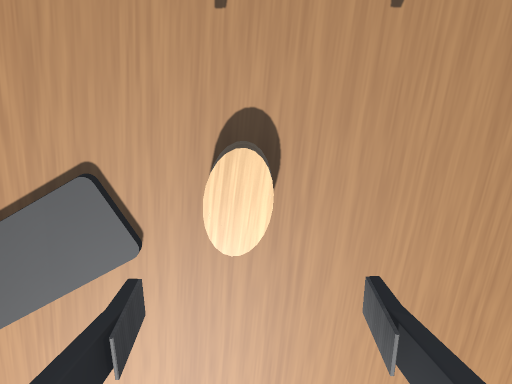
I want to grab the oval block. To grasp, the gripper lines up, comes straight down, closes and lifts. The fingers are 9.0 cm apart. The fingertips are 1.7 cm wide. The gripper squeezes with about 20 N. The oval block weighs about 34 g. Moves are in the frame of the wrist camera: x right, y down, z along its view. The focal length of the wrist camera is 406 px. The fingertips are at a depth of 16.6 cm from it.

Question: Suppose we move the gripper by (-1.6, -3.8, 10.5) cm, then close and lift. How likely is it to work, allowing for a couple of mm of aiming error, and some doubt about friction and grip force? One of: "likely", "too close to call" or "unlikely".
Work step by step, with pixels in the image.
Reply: Open fingertips: (164, 199) and (298, 198)
Their height above the table: 1.0 cm
Way in: clear.
The fingers overlap it by 1.2 cm from their tips.
Width at the pads: 4.5 cm
Once gripped, the pads press on it head-on.
Weight: about 34 g
Center of mass: (238, 198), 0.0 cm horizontally from the middle of where it's gripped
The pads can hold that.
Answer: likely

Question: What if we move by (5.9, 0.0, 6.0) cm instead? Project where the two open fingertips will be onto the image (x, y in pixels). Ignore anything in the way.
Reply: (280, 268) and (441, 267)

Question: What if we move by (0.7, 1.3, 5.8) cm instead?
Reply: (186, 292) and (349, 290)
